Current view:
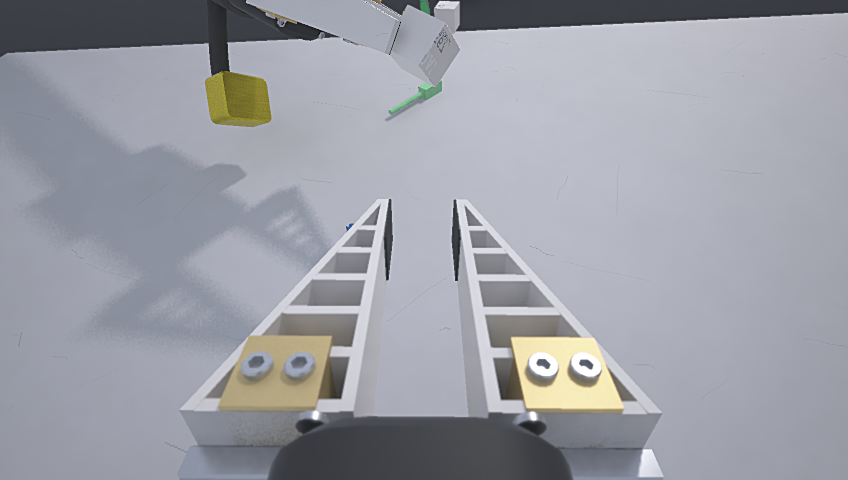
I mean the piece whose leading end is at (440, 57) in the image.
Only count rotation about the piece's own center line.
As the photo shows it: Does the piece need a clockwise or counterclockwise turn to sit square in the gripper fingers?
Counterclockwise
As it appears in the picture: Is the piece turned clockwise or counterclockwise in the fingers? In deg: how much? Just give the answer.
Clockwise, 20°
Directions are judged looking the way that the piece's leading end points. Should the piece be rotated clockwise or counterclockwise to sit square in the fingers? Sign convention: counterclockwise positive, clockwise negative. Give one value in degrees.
-20
